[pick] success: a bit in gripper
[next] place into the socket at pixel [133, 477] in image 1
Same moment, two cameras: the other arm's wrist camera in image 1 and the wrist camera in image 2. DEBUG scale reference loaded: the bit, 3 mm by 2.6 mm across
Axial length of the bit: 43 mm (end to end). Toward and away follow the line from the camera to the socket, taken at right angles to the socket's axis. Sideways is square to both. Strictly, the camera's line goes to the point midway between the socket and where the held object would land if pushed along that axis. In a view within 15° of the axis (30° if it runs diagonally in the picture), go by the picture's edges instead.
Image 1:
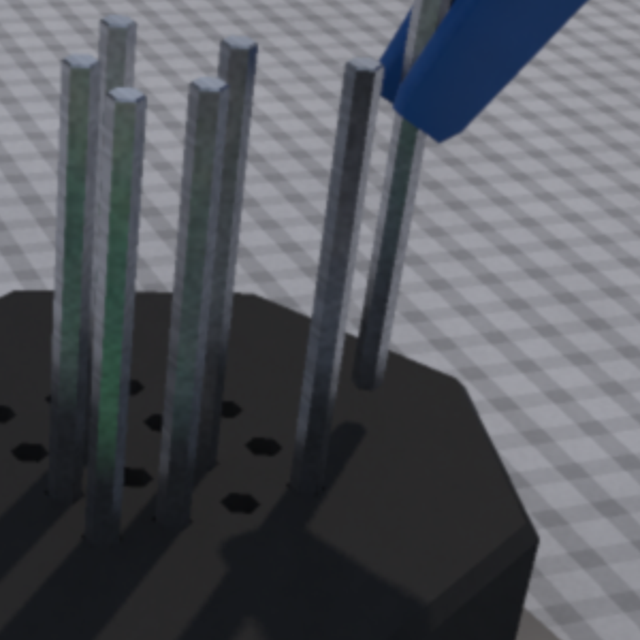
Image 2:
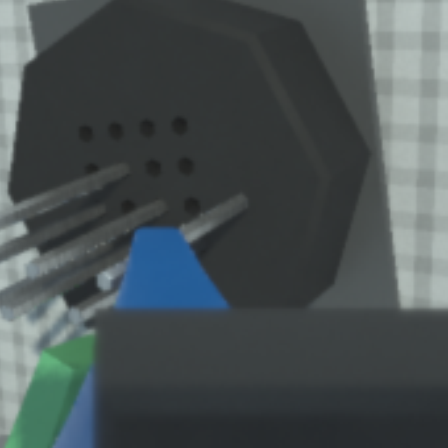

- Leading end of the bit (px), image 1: (366, 384)
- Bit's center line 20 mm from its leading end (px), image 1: (399, 190)
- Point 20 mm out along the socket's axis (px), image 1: (147, 276)
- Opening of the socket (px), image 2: (128, 208)
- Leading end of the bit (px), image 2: (241, 201)
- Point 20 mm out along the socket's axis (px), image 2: (67, 237)
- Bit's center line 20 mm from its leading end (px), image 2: (183, 235)
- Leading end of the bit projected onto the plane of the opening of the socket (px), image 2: (250, 196)
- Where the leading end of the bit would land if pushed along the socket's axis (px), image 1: (361, 415)
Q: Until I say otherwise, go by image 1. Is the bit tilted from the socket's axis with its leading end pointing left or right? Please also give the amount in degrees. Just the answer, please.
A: 1° left
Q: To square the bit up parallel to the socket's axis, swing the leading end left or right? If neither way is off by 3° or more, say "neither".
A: neither
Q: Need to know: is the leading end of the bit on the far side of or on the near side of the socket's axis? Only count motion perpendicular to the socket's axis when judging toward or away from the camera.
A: Far side
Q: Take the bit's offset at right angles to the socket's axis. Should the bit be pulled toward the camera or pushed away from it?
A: pulled
